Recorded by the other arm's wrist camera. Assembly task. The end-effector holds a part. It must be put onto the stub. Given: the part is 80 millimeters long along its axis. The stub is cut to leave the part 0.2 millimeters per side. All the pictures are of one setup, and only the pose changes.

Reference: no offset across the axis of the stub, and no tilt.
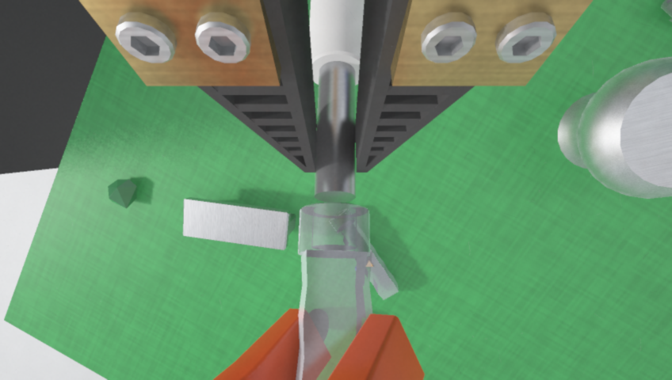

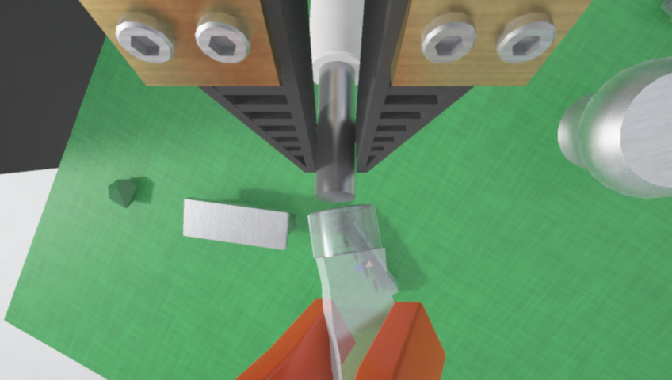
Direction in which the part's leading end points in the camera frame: [-0.15, -0.98, 0.16]

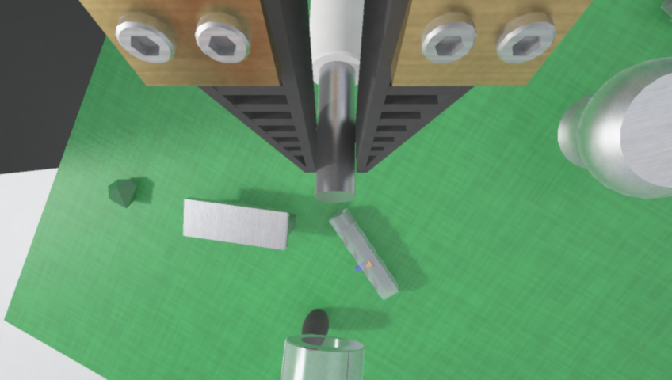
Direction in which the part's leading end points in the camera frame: [0.09, -0.96, 0.27]

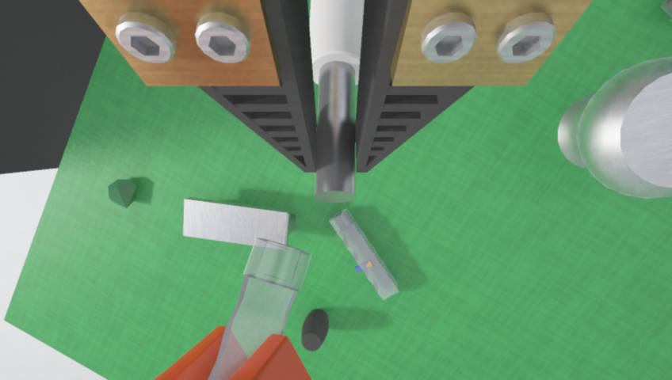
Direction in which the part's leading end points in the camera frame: [0.28, -0.92, 0.27]

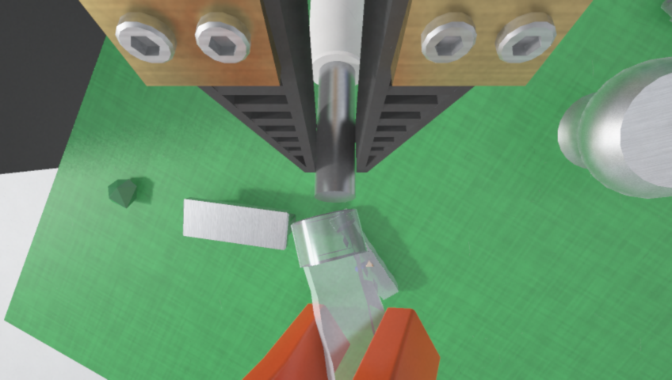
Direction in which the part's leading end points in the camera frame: [-0.24, -0.96, 0.16]

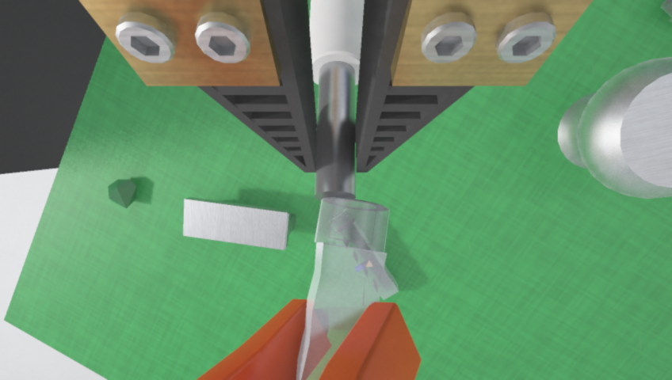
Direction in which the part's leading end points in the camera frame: [0.16, -0.97, 0.18]

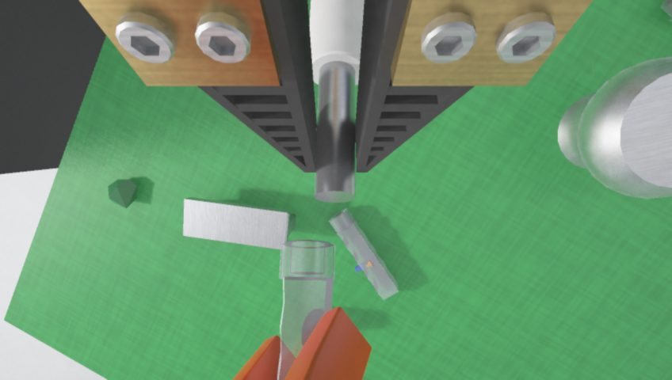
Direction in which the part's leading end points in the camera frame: [0.01, -0.95, 0.33]

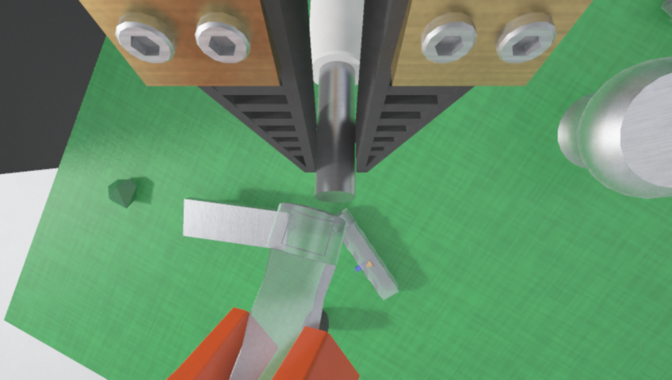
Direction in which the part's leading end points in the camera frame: [0.26, -0.94, 0.23]
